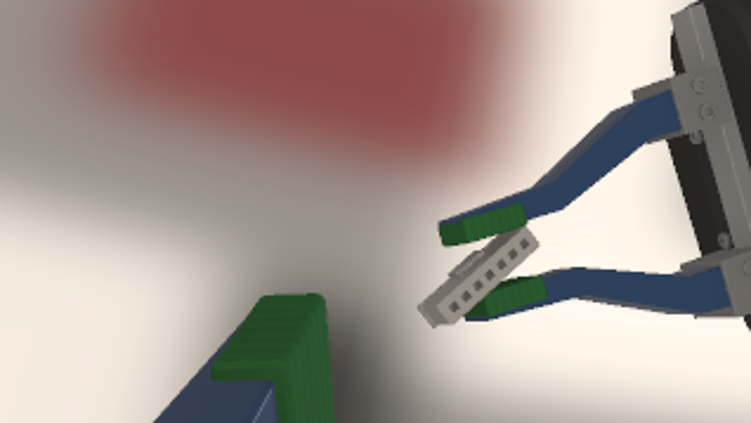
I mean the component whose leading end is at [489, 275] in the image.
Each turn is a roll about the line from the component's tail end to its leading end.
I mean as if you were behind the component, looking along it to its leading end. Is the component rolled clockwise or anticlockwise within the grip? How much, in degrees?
Clockwise, 24°
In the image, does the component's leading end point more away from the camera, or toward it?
Toward
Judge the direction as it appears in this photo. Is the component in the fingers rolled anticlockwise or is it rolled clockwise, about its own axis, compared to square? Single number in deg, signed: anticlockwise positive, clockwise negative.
24
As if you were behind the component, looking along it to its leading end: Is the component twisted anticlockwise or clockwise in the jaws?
Clockwise
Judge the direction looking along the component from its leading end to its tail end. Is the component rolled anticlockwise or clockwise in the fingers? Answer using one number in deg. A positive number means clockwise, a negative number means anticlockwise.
-24
